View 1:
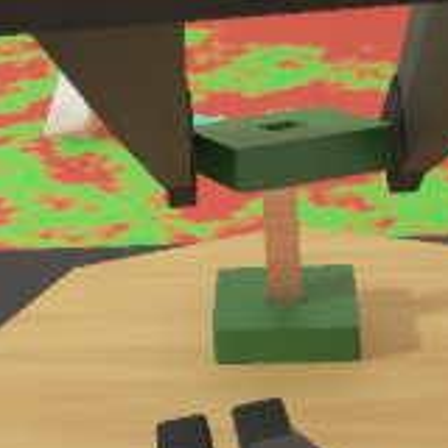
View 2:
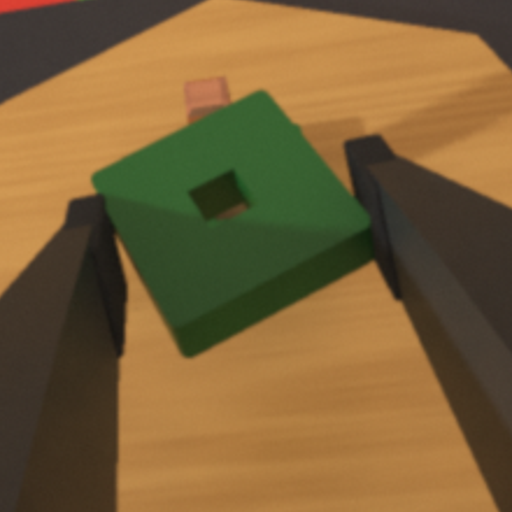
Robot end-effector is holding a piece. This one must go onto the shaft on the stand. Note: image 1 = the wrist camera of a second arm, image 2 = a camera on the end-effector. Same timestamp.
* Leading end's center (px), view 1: (286,168)
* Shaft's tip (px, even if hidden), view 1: (277,135)
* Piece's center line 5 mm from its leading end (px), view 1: (284,140)
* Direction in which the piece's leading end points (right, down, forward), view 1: [0.11, 0.97, 0.21]
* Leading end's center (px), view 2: (232,232)
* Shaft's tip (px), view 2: (205,93)
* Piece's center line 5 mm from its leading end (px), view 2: (225,210)
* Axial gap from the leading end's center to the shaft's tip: 0.0029 m
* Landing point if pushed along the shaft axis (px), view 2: (235,241)
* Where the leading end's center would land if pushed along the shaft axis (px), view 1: (287,184)

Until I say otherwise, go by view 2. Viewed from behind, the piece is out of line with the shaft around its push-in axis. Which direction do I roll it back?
Clockwise

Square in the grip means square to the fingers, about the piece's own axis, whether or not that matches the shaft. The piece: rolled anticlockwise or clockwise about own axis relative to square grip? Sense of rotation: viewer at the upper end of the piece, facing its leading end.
Anticlockwise

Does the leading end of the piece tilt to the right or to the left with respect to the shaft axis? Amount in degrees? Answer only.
1° right

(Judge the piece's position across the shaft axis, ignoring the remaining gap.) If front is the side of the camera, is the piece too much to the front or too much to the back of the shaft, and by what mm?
Too much to the front, 25.1 mm.

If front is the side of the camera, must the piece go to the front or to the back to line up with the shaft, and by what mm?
To the back, 25.1 mm.

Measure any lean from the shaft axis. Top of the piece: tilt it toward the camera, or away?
Toward

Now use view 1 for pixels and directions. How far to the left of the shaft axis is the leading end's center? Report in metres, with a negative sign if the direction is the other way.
-0.0013

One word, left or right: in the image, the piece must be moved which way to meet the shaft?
left
